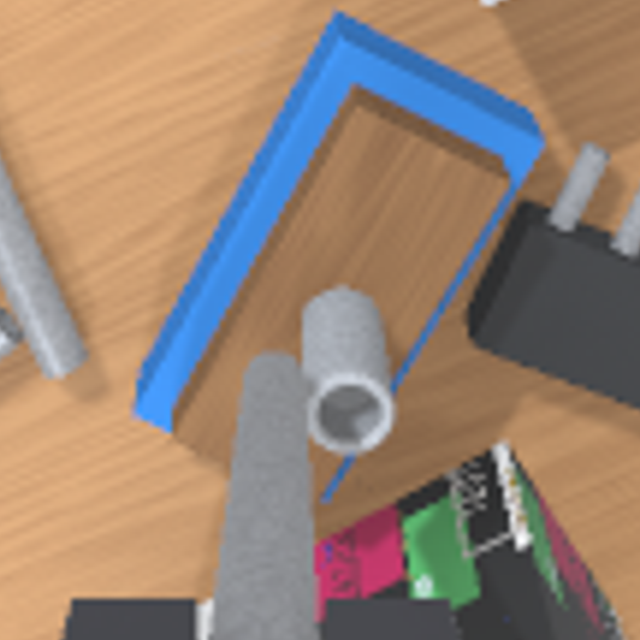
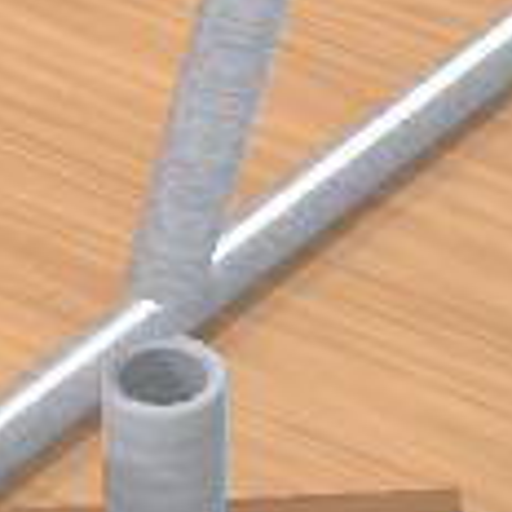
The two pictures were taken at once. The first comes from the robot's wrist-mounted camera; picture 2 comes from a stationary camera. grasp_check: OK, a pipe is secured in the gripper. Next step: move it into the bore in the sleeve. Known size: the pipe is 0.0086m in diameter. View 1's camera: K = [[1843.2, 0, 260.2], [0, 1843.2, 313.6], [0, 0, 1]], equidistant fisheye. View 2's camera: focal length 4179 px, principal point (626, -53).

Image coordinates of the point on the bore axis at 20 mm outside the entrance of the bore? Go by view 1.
(356, 486)
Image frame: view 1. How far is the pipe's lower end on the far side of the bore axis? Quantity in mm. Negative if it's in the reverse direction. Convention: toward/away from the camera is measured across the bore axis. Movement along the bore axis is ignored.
-6.7
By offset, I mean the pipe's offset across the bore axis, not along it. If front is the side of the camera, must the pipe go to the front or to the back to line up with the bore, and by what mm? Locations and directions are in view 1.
To the back, 6.7 mm.
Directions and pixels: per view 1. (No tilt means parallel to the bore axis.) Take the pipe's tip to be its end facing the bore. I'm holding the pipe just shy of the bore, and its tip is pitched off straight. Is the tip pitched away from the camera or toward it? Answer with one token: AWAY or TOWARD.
AWAY
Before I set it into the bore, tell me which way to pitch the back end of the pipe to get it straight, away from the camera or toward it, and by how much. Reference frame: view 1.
Away from the camera by 16.3°
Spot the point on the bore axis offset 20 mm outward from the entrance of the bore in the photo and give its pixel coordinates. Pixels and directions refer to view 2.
(162, 216)
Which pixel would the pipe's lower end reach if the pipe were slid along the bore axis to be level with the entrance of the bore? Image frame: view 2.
(163, 294)
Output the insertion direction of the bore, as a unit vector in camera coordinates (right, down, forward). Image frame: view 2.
[-0.06, 0.82, 0.57]
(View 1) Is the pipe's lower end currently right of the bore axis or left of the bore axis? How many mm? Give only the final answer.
Left, 10.3 mm
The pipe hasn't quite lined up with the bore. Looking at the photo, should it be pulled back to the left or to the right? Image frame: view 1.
It should be pulled back to the right.
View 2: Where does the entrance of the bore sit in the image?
(163, 372)
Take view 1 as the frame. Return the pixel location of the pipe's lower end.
(274, 381)
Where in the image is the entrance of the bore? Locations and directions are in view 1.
(349, 416)
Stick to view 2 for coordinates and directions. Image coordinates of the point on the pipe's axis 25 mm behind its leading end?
(221, 75)
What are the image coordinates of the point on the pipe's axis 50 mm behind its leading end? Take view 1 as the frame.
(271, 460)
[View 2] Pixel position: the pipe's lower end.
(163, 284)
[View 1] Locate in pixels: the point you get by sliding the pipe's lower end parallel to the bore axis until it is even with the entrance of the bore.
(274, 377)
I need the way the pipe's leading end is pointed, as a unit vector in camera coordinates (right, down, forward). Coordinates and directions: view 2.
[-0.28, 0.88, 0.40]
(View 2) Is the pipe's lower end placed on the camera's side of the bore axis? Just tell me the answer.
No
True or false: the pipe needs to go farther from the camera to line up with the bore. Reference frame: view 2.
False
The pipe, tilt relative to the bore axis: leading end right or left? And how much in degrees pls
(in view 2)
Left, 13.8°
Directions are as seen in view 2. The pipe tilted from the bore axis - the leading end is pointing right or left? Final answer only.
Left
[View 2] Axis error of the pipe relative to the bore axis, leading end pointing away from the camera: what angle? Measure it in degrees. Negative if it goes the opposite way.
-8.9
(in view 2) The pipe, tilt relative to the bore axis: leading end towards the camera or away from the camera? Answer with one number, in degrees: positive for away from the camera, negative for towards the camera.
-8.9
